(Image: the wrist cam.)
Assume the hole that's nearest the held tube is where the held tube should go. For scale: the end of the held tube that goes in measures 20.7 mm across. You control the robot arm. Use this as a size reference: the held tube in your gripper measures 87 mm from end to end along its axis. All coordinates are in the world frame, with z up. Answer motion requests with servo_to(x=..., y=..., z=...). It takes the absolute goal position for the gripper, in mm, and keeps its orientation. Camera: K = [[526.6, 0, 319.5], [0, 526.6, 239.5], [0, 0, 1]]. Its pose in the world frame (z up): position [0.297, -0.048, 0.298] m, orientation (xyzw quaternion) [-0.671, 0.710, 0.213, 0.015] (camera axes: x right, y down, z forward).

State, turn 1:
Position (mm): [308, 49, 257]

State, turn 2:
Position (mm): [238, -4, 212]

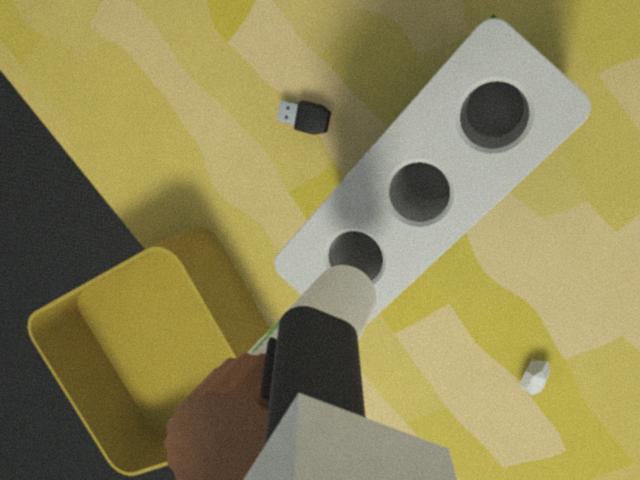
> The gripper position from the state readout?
[238, -4, 212]

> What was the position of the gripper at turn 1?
[308, 49, 257]

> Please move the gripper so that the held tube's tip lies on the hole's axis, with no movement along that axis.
servo_to(x=241, y=0, z=212)
